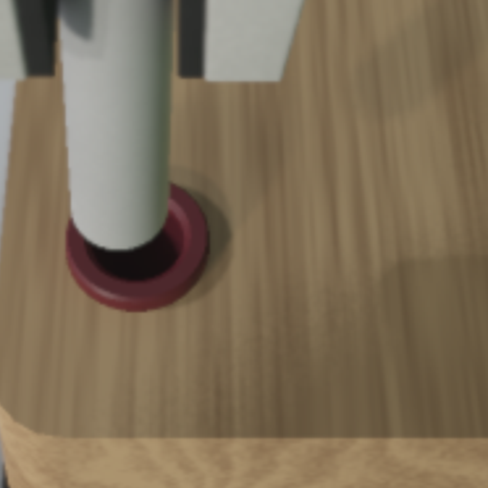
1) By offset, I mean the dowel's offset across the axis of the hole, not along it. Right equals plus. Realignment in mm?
2 mm
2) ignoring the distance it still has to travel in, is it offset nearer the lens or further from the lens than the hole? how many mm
nearer the lens, 10 mm
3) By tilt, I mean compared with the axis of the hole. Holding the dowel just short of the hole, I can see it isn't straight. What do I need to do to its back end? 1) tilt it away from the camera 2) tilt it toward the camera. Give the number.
1
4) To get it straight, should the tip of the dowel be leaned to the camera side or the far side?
Lean it 2° to the camera side.
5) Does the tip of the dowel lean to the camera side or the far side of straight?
It leans to the far side, by 2°.
